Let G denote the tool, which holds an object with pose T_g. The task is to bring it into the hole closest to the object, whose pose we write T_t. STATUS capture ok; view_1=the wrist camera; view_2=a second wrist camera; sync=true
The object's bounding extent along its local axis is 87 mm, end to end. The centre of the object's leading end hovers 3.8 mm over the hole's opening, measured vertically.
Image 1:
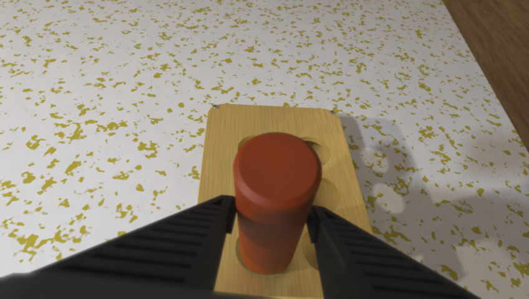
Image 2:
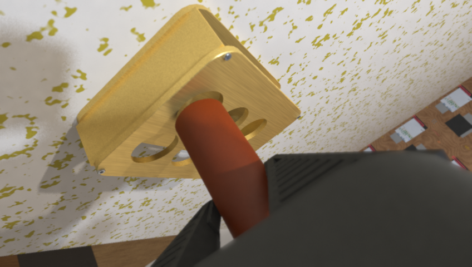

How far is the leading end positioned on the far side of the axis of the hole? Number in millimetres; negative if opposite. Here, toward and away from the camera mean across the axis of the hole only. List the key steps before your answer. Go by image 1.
Image 1: leading end at (267, 247), hole at (262, 248)
Image 2: leading end at (198, 116), hole at (200, 109)
Let g be the gap along the axis, d the offset away from image 1's camera, and s the offset to the right in image 1
s ≈ 2.7 mm
In image 1 it looks 0.7 mm out along the axis: 0.45 g + 0.89 d - 0.01 s = 0.7
In image 2 it looks 2.9 mm out along the axis: 0.87 g + 0.49 d + 0.06 s = 2.9
Solving: g = 3.8 mm, d = -1.1 mm
Answer: -1.1
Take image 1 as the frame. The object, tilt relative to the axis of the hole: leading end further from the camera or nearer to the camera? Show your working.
If it were straight, the object would be seen about 27° from end-on
It's seen about 17° from end-on
Its tail end leans 27 - 17 = 10° nearer to the camera, so its leading end points further from the camera
Answer: Further
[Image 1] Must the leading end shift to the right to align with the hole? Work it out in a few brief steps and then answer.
Leading end at (267, 247), hole at (262, 248)
Gap along the axis ≈ 3.8 mm
Pushed straight in, it lands at (266, 250)
Its miss has a component of 5.0 px to the right
Scale that way ≈ 1.81 px/mm
Offset = 5.0 / 1.81 = 2.8 mm
Answer: No
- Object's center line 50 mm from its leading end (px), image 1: (272, 210)
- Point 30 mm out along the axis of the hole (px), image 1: (267, 220)
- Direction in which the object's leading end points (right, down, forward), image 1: [-0.03, 0.56, 0.83]
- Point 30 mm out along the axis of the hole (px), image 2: (226, 151)
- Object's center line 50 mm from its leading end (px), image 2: (242, 188)
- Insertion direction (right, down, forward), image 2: [-0.50, -0.78, 0.38]
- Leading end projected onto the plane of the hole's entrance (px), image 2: (195, 111)
